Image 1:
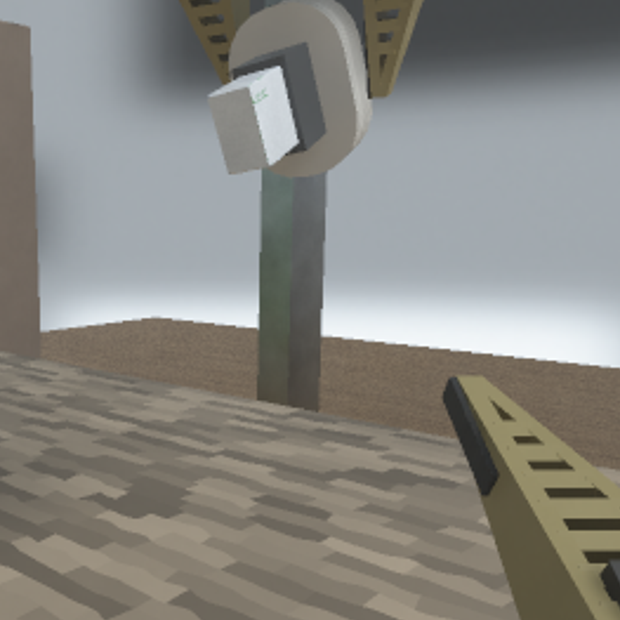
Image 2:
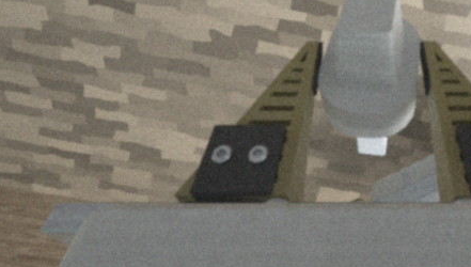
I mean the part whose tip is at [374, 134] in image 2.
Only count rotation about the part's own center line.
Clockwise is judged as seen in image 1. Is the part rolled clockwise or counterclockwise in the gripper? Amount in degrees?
Counterclockwise, 8°
